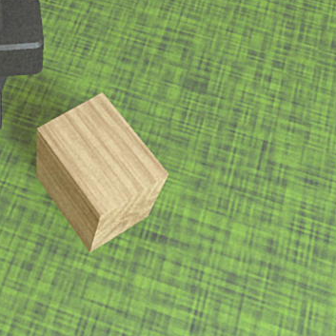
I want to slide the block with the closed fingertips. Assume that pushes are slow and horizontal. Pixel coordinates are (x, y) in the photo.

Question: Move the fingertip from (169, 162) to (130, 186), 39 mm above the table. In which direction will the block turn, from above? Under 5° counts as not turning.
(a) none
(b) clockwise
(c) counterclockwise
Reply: b
